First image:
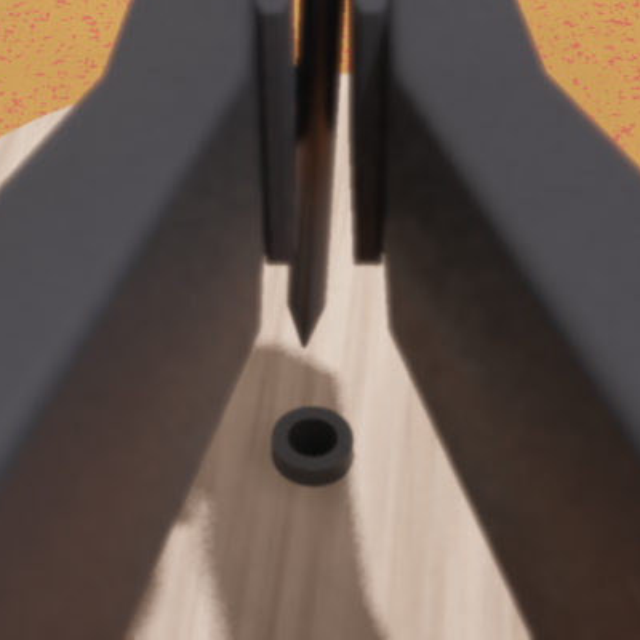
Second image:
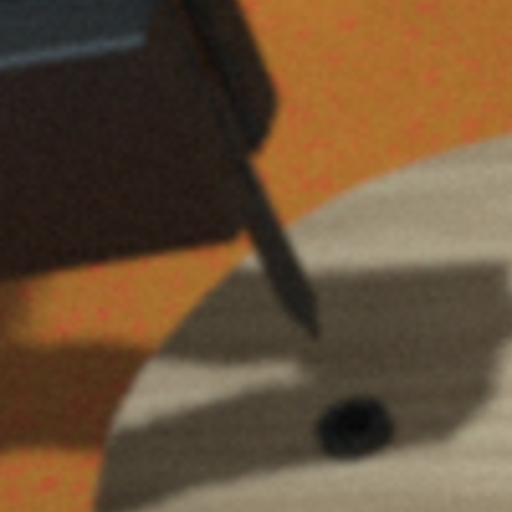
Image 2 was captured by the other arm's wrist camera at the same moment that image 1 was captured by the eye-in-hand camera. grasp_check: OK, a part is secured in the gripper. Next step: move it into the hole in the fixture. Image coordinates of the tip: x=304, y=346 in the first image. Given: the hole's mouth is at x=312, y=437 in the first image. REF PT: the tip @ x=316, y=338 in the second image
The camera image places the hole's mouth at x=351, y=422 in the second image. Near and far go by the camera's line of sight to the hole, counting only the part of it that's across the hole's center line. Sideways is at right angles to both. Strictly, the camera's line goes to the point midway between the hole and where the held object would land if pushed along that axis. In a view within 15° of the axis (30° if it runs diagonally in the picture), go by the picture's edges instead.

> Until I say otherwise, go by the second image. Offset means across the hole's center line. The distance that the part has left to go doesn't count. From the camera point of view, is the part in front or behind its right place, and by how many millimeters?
Behind, 0.6 mm

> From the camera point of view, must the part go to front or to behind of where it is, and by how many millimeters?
To front, 0.6 mm

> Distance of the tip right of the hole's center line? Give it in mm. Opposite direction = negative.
0.3

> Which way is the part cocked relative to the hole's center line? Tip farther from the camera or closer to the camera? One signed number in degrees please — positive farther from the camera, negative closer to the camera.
2.2

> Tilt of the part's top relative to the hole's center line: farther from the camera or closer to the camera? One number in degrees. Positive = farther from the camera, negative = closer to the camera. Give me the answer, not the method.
-2.2
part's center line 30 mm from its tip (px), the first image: x=321, y=24
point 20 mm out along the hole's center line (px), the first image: x=312, y=253
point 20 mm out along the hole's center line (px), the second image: x=279, y=264
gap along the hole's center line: 10.4 mm
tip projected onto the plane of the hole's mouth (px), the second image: x=352, y=416
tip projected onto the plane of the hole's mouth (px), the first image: x=304, y=437
